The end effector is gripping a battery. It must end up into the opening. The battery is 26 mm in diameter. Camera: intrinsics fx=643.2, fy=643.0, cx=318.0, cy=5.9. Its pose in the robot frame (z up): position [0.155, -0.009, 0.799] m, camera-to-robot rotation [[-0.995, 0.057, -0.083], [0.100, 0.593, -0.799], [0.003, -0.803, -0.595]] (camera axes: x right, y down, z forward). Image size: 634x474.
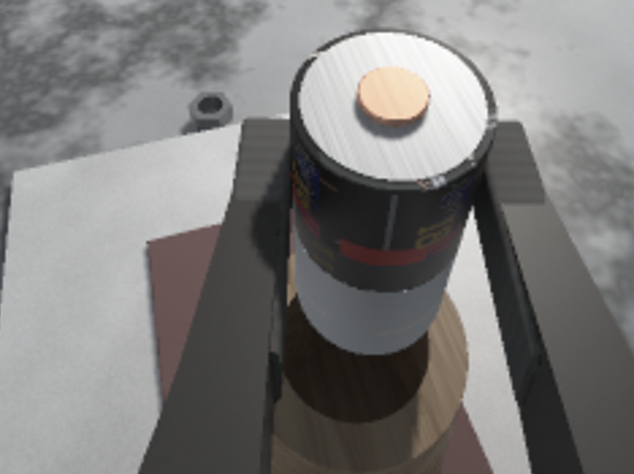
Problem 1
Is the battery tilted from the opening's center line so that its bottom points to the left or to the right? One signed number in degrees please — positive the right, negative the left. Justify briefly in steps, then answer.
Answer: Bottom at (368, 277)
50 mm back along its center line: (392, 98)
If it were straight, that would be at (387, 68)
The difference has a component of 7.0 px to the right
At about 7.83 px/mm, that's 7.0 / 7.83 = 0.9 mm
Its tail end leans asin(0.9 / 50) = 1° that way, so its bottom points to the left
Answer: -1
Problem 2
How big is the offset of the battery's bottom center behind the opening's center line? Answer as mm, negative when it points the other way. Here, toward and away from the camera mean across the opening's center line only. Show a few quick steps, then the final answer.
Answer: Bottom at (368, 277), opening at (353, 339)
Gap along the axis ≈ 12.8 mm
Pushed straight in, it lands at (365, 314)
Its miss has a component of 25.9 px away from the viewer
Scale that way ≈ 5.29 px/mm
Offset = 25.9 / 5.29 = 4.9 mm
Answer: 4.9
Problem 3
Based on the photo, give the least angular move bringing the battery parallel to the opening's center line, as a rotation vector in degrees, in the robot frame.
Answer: [6, 0, 0]
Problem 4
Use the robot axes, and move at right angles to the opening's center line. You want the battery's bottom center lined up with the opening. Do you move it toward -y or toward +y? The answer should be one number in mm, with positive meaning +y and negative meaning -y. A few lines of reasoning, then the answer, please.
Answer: Move to the right ≈ -1.8 mm, along [-0.97, 0.23, 0.00]
Move away from the viewer ≈ -4.9 mm, along [-0.23, -0.97, 0.00]
y: -1.8 × 0.23 + -4.9 × -0.97 = 4.3 mm
Answer: 4.3
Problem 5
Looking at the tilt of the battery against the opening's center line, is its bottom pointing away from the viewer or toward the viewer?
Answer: Away
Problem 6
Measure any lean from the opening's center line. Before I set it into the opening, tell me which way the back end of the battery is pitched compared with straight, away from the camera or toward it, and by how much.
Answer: Toward the camera by 6°
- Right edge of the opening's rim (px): (429, 349)
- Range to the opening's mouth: 13.4 cm
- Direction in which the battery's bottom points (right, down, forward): [-0.01, 0.73, 0.68]
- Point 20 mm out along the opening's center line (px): (357, 279)
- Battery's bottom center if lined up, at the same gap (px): (356, 302)
